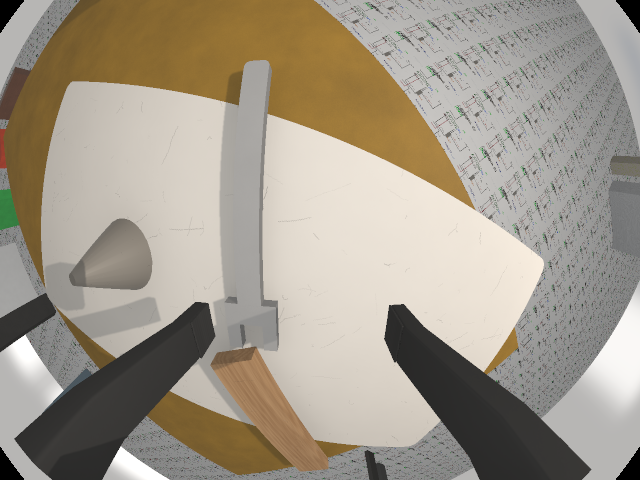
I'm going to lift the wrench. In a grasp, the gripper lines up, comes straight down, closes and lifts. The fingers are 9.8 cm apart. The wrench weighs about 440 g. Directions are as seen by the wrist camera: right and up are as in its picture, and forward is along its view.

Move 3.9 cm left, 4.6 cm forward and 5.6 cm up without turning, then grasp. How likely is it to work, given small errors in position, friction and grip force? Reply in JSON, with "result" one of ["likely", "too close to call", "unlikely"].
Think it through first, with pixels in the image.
Open fingertips: (191, 227) and (316, 225)
Their height above the table: 0.4 cm
Way in: clear.
The fingers overlap it by 0.7 cm from their tips.
Width at the pads: 1.9 cm
Once gripped, the pads press on it head-on.
Weight: about 440 g
Center of mass: (248, 226), 0.1 cm horizontally from the middle of where it's gripped
The pads can hold that.
Answer: {"result": "likely"}
